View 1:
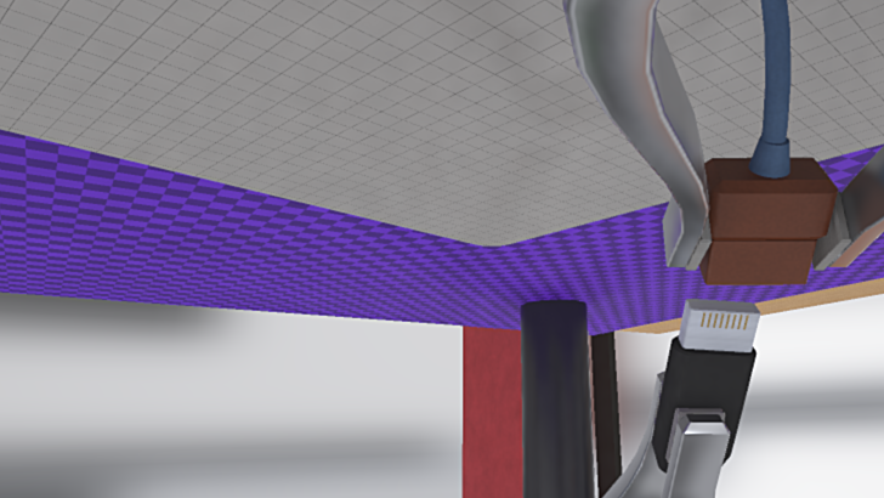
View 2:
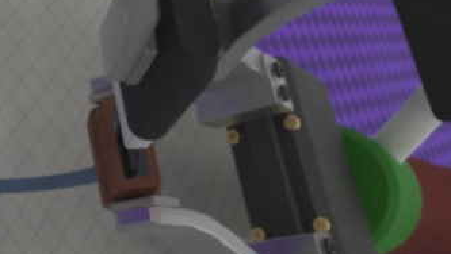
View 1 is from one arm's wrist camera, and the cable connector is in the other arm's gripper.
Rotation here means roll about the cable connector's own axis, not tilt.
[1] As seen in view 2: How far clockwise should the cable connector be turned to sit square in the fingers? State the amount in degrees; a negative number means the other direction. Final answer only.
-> 3

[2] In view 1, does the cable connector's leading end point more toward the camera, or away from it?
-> Toward

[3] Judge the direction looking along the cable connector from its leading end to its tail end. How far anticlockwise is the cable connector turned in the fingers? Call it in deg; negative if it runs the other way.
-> -3

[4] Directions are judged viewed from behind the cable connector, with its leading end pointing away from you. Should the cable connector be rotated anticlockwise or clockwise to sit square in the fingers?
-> Clockwise

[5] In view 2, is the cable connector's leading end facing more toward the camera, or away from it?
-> Away
